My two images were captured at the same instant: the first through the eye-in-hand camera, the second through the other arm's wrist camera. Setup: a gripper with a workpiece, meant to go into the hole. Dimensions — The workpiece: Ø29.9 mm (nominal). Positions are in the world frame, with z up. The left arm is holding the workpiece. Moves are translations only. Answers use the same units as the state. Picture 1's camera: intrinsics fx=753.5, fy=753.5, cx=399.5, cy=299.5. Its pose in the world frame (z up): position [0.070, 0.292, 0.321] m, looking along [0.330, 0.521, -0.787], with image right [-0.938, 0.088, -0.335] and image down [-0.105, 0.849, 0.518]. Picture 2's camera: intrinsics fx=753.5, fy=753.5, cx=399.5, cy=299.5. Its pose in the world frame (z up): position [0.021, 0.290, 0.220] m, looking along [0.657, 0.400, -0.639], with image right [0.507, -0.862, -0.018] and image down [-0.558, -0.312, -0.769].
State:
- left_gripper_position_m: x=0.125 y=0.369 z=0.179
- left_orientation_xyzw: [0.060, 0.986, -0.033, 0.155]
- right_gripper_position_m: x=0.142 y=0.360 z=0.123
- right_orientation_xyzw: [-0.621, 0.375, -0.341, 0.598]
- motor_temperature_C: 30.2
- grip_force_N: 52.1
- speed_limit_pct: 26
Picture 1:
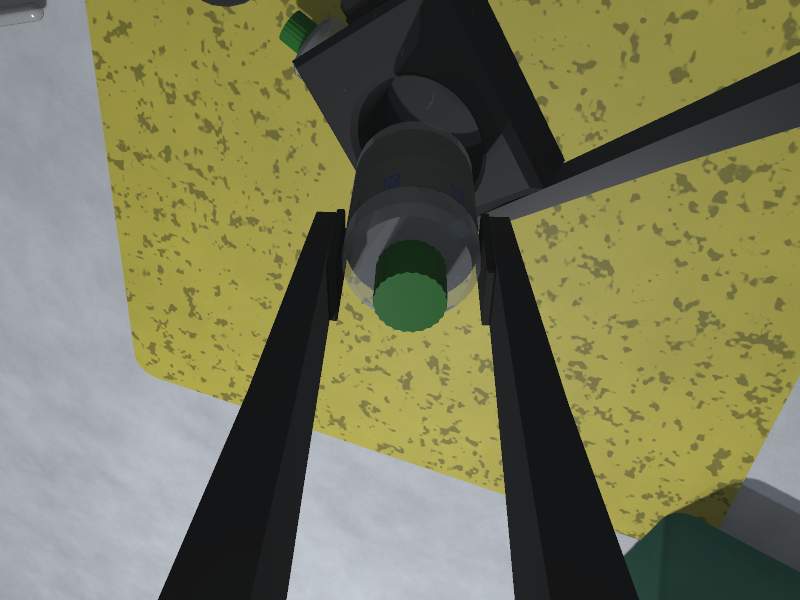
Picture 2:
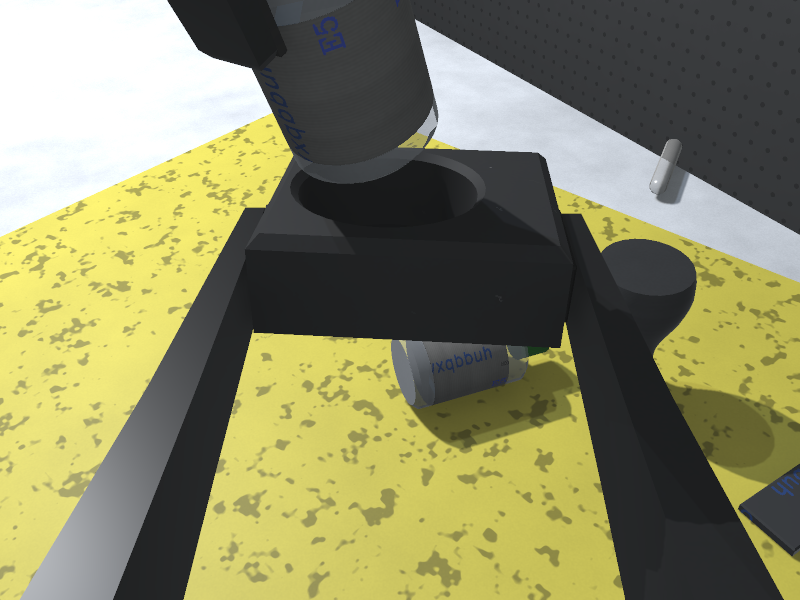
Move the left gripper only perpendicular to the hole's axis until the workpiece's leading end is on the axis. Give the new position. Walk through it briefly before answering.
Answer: Now at x=0.125 y=0.369 z=0.179
Move by x=0.005 y=-0.002 z=-0.001
x: 0.125 + 0.005 = 0.130
y: 0.369 - 0.002 = 0.367
z: 0.179 - 0.001 = 0.178
Answer: x=0.130 y=0.367 z=0.178
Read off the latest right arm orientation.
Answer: [-0.621, 0.375, -0.341, 0.598]
